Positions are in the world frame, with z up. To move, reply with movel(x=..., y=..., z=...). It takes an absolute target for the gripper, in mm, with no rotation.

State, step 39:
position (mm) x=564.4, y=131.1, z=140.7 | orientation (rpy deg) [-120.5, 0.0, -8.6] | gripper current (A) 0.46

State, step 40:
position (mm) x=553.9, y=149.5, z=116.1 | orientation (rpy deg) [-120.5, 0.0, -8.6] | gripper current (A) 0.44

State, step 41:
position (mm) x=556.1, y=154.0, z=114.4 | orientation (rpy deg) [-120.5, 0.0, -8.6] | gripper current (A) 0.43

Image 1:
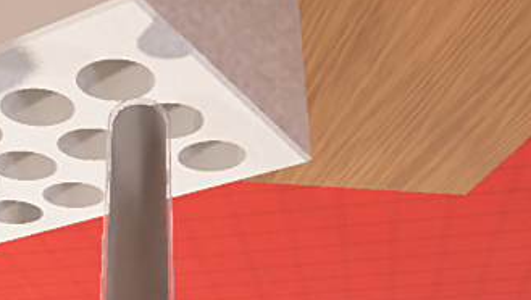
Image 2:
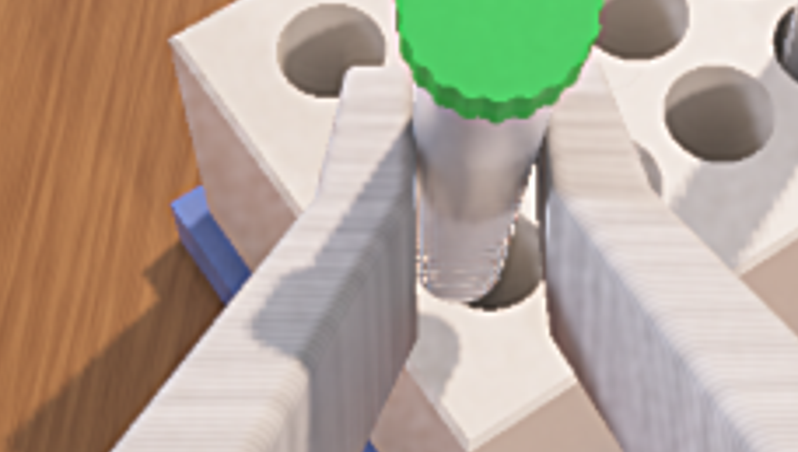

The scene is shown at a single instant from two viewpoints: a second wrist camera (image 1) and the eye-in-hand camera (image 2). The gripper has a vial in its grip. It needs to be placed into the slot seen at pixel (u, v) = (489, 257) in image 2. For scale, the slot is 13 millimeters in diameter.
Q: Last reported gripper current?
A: 0.43 A
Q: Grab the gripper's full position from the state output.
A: x=556.1, y=154.0, z=114.4
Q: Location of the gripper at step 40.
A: x=553.9, y=149.5, z=116.1
